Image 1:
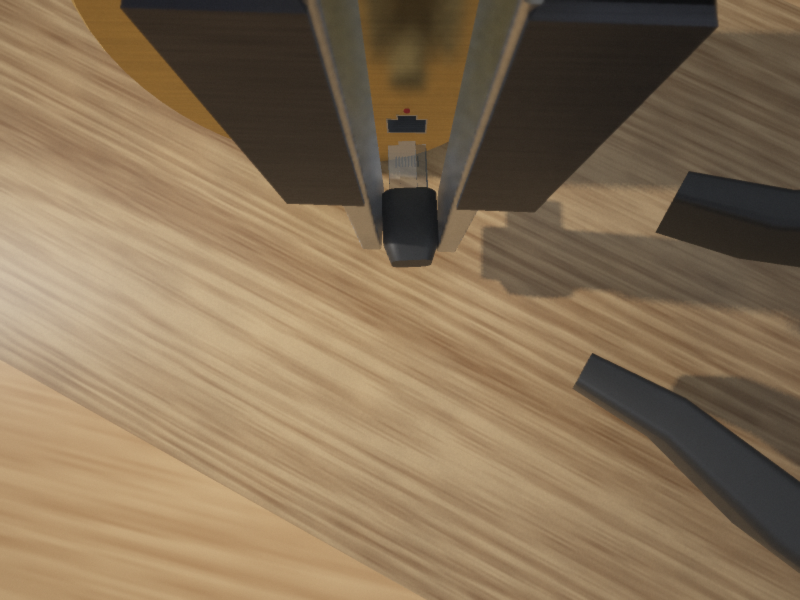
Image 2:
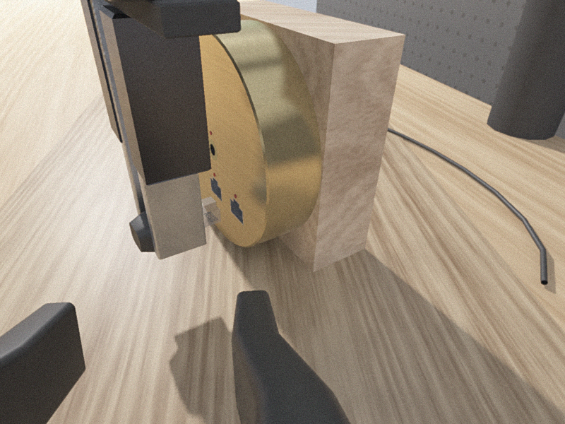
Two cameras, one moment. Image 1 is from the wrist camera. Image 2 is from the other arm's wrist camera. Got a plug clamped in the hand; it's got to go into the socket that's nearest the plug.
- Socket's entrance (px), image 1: (406, 126)
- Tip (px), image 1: (406, 149)
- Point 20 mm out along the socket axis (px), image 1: (406, 184)
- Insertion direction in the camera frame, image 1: [0.01, -0.99, 0.11]
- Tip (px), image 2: (214, 209)
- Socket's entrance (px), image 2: (236, 211)
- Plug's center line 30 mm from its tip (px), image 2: (150, 232)
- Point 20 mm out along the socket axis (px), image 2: (197, 224)
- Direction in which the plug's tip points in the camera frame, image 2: [0.81, -0.32, 0.49]
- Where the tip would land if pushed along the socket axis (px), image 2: (236, 202)
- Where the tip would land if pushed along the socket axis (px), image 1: (407, 116)
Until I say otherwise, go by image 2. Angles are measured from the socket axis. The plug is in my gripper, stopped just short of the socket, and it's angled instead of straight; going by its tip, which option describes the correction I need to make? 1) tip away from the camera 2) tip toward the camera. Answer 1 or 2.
2
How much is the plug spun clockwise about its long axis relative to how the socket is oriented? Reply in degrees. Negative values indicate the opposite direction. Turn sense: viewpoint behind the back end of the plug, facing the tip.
0
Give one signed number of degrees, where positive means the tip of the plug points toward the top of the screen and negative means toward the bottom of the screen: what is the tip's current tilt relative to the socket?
2
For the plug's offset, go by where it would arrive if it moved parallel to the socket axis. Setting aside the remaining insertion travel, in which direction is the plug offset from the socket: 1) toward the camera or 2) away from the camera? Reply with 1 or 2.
1
